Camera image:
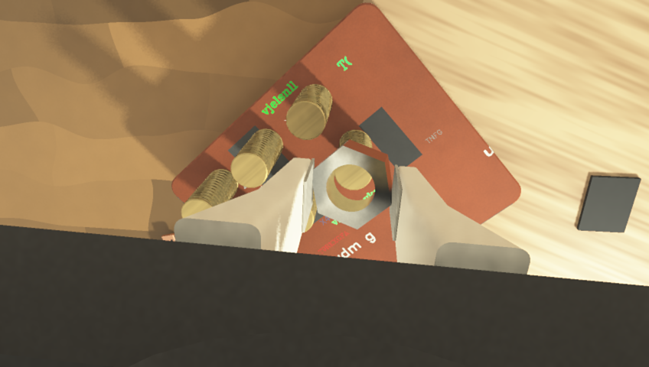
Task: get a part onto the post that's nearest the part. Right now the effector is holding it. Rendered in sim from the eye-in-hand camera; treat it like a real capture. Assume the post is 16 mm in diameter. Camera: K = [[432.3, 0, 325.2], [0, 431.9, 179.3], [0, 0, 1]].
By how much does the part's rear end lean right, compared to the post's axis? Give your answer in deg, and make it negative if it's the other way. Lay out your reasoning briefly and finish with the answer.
Leading end at (356, 178)
10 mm back along its center line: (351, 185)
If it were straight, that would be at (355, 189)
The difference has a component of 3.8 px left
At about 2.89 px/mm, that's 3.8 / 2.89 = 1.3 mm
Its rear end leans asin(1.3 / 10) = 7° that way, so its leading end points right
Final answer: -7

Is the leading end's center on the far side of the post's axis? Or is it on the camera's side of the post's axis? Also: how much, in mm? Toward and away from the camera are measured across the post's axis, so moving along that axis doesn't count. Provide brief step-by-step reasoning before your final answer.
Leading end at (356, 178), post at (353, 172)
Gap along the axis ≈ 13.3 mm
Pushed straight on, it lands at (357, 165)
Its miss has a component of 7.3 px towards the camera
Scale that way ≈ 2.34 px/mm
Offset = 7.3 / 2.34 = 3.1 mm
Final answer: Camera's side, 3.1 mm

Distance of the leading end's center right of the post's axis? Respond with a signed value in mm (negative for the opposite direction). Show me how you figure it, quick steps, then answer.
Leading end at (356, 178), post at (353, 172)
Gap along the axis ≈ 13.3 mm
Pushed straight on, it lands at (357, 165)
Its miss has a component of 3.2 px right
Scale that way ≈ 2.52 px/mm
Offset = 3.2 / 2.52 = 1.3 mm
Final answer: 1.3

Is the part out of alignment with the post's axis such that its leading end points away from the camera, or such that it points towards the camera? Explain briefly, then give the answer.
Leading end at (356, 178)
10 mm back along its center line: (351, 185)
If it were straight, that would be at (355, 189)
The difference has a component of 3.5 px towards the camera
At about 2.64 px/mm, that's 3.5 / 2.64 = 1.3 mm
Its rear end leans asin(1.3 / 10) = 7° that way, so its leading end points away from the camera
Final answer: Away
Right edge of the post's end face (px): (371, 174)
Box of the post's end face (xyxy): [335, 155, 371, 189]
